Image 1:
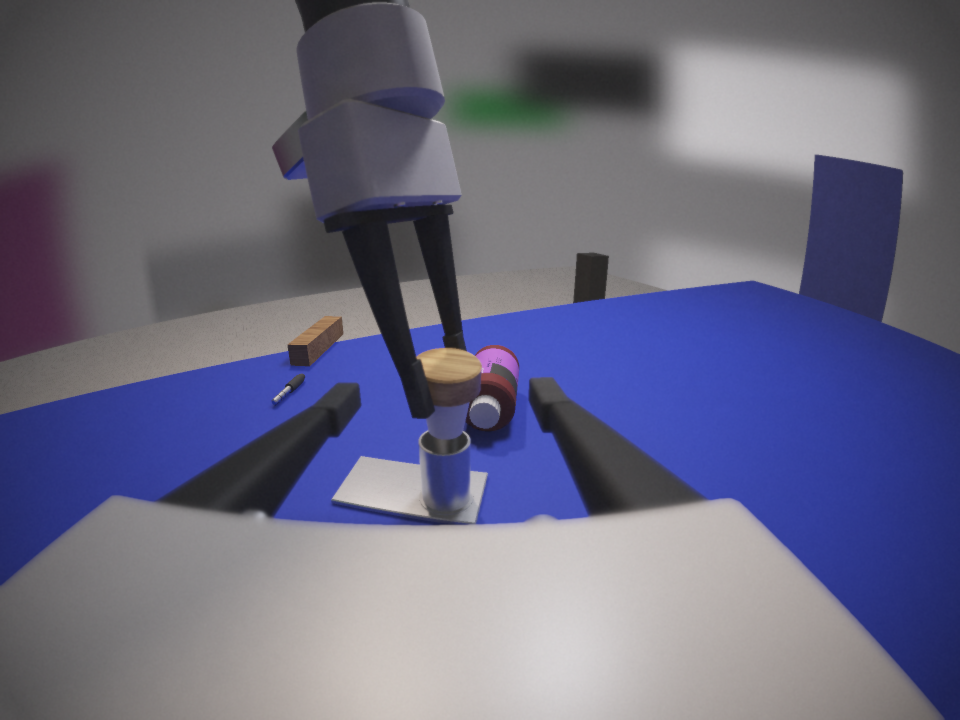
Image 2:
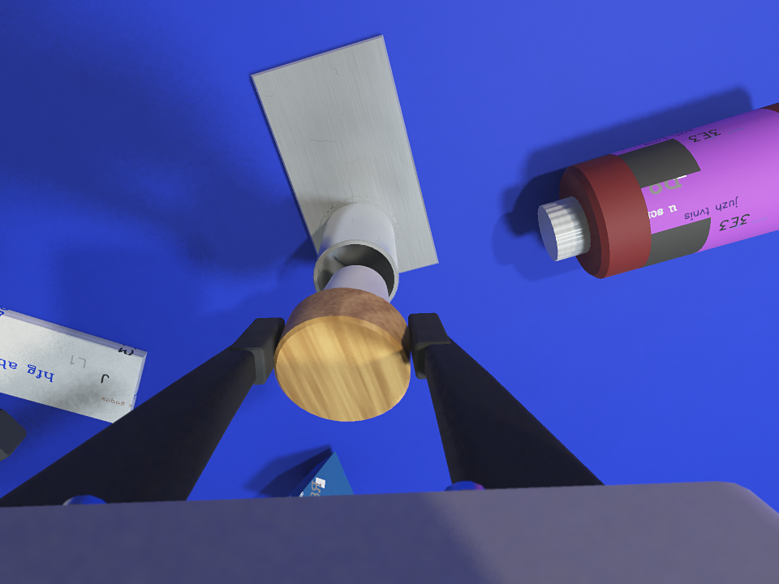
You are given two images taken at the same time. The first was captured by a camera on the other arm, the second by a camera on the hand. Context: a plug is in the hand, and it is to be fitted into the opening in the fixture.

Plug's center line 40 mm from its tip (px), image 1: (446, 365)
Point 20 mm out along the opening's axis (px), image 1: (443, 408)

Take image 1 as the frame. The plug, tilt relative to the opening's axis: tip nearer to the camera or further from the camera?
Further

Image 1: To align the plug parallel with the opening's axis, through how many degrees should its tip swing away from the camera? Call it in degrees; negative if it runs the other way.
-6
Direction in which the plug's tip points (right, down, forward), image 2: [0.05, -0.52, 0.85]

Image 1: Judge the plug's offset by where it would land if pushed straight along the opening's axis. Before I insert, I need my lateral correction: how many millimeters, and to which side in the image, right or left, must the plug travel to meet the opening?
0.9 mm, left

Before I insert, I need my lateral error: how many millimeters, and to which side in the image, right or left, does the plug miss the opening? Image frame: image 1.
0.9 mm, right
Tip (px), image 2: (357, 291)
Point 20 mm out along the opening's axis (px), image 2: (354, 308)

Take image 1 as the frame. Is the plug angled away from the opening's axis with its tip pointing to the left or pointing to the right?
Left
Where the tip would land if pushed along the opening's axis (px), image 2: (358, 281)
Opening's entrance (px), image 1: (444, 440)
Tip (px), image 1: (445, 428)
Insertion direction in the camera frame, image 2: [-0.03, -0.45, 0.89]
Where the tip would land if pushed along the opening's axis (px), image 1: (445, 439)
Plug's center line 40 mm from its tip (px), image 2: (341, 371)

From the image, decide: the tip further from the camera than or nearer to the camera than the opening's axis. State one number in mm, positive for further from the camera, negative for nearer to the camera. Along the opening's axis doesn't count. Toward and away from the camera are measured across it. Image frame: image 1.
+0.4
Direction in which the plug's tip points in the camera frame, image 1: [-0.06, 0.88, 0.48]
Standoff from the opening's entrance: 7.4 mm
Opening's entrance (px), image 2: (356, 280)

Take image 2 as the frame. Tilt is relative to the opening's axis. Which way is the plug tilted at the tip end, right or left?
Right
